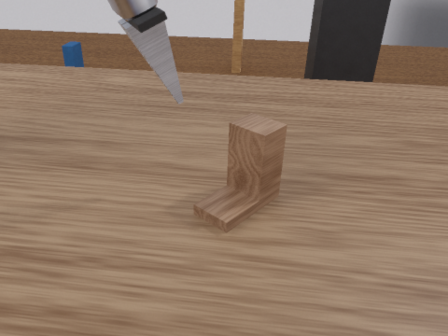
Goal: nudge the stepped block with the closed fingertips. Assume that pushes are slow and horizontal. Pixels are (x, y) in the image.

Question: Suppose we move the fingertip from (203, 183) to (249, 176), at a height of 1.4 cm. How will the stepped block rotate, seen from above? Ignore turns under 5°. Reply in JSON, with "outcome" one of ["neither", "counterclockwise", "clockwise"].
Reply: {"outcome": "clockwise"}
